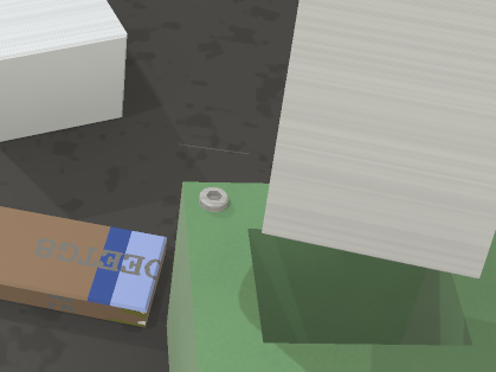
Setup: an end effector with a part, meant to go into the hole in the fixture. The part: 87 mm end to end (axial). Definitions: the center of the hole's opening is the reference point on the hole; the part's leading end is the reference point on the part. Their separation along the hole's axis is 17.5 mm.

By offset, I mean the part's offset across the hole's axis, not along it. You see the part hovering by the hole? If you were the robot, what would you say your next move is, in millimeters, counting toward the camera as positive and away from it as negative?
+1.0 mm
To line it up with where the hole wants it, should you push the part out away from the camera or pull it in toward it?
Pull in
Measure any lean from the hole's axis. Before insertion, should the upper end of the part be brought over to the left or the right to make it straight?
right
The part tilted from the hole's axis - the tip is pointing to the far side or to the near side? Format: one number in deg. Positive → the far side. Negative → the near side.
-5.3
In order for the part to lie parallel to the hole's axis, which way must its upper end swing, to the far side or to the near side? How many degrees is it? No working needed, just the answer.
near side, 5.3°
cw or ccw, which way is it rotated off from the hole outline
cw
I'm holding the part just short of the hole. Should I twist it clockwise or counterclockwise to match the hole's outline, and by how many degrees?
Counterclockwise, 17.3 degrees.
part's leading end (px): (377, 210)
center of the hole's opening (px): (355, 284)
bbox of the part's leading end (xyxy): [265, 149, 482, 278]
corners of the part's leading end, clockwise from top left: (290, 149), (482, 187), (475, 278), (265, 234)
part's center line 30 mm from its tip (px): (415, 53)
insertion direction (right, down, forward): [-0.04, 0.69, 0.73]
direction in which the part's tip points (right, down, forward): [-0.04, 0.75, 0.66]
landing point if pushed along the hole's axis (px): (357, 281)
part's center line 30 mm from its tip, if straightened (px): (418, 64)
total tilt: 5.6°
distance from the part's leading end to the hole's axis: 1.0 mm
